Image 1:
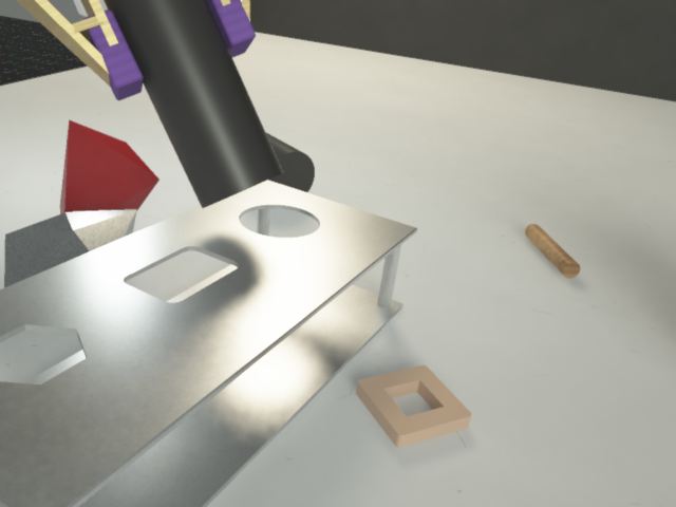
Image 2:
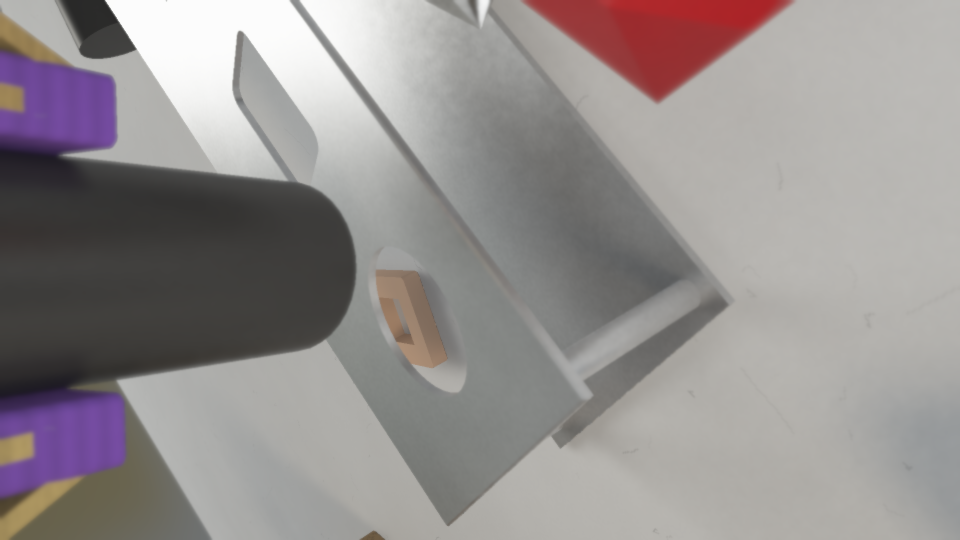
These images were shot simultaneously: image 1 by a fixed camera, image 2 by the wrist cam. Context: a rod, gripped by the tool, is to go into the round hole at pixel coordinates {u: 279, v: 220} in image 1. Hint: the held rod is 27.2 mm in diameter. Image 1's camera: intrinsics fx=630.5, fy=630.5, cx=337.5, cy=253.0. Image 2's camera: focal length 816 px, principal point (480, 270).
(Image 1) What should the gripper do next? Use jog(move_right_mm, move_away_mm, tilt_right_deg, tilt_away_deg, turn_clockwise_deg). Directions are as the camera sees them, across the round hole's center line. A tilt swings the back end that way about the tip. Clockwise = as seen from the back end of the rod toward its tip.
jog(12.3, 12.3, 28, -20, 0)
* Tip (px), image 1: (243, 190)
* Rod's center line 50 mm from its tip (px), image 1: (171, 34)
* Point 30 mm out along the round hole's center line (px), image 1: (286, 133)
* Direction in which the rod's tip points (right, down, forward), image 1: [0.40, 0.90, 0.16]
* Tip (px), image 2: (287, 266)
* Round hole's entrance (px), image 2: (414, 322)
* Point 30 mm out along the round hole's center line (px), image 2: (251, 406)
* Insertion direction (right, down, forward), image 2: [0.76, -0.38, 0.52]
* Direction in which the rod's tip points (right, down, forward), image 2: [0.47, -0.02, 0.88]
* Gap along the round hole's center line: 14.7 mm
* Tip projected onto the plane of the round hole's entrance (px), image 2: (364, 234)
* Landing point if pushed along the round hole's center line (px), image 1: (241, 233)
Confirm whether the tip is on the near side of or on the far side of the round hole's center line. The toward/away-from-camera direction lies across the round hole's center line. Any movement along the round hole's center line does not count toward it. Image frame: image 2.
Far side
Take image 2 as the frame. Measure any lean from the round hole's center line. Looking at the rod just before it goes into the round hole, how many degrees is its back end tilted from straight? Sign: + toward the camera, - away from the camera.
+32°
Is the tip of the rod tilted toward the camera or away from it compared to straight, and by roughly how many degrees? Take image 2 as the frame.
Away from the camera, 32°
